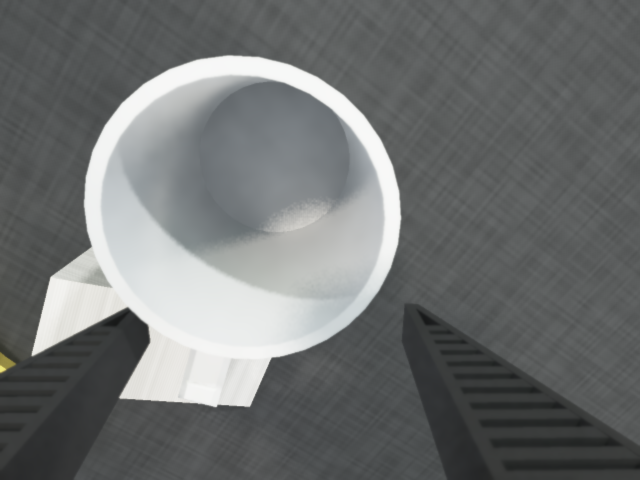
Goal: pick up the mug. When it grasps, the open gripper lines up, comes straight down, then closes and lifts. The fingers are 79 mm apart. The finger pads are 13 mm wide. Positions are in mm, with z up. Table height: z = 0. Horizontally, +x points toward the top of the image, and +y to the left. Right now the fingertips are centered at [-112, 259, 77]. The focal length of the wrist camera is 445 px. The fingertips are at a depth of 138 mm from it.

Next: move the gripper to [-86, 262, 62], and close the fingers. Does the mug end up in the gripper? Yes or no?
Yes
